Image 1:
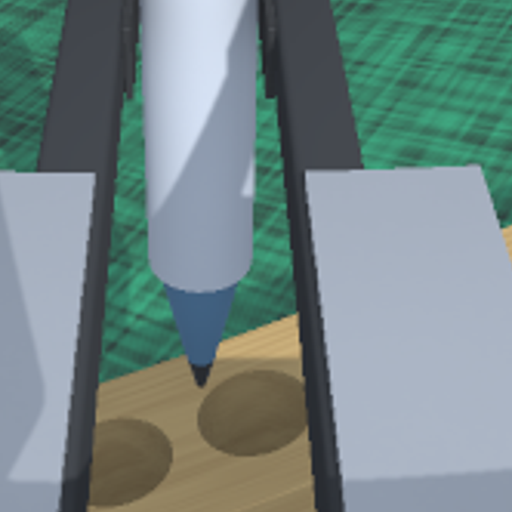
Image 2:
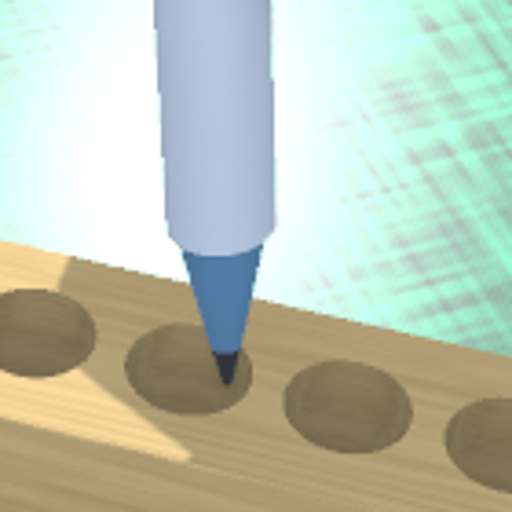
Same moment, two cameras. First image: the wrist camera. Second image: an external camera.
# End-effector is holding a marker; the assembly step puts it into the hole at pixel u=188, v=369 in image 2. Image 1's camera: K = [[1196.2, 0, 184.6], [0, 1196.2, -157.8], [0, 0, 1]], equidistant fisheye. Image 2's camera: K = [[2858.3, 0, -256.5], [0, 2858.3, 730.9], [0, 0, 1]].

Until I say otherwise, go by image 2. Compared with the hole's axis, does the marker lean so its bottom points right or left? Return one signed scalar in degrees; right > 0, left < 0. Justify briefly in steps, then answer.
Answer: Bottom at (227, 382)
50 mm back along its center line: (216, 106)
If it were straight, that would be at (273, 130)
The difference has a component of 60.2 px left
At about 7.2 px/mm, that's 60.2 / 7.2 = 8.4 mm
Its top leans asin(8.4 / 50) = 10° that way, so its bottom points right
=> 10
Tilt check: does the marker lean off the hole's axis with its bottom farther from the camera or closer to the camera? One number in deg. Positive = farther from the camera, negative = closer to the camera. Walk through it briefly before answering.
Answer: Bottom at (227, 382)
50 mm back along its center line: (216, 106)
If it were straight, that would be at (273, 130)
The difference has a component of 20.7 px farther from the camera
At about 4.74 px/mm, that's 20.7 / 4.74 = 4.4 mm
Its top leans asin(4.4 / 50) = 5° that way, so its bottom points closer to the camera
=> -5
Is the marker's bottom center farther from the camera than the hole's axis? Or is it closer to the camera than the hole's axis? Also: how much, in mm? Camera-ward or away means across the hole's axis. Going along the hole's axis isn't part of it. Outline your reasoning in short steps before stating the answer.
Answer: Image 2: bottom at (227, 382), hole at (188, 369)
Image 1: bottom at (201, 384), hole at (254, 412)
Let g be the gap along the axis, d the offset away from image 2's camera, and s the offset to the right in image 2
s ≈ 6.2 mm
In image 2 it looks -1.1 mm out along the axis: 0.71 g + 0.71 d - 0.01 s = -1.1
In image 1 it looks 6.9 mm out along the axis: 0.67 g - 0.72 d - 0.2 s = 6.9
Solving: g = 5.1 mm, d = -6.6 mm
=> 6.6 mm closer
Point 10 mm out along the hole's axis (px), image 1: (244, 373)
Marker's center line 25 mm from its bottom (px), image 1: (200, 280)
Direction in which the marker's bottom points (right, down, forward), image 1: [0.01, 0.93, 0.38]
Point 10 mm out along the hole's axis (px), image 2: (196, 323)
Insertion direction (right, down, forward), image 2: [0.01, 0.60, 0.80]
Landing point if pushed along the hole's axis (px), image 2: (223, 405)
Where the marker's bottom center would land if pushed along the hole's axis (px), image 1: (206, 403)
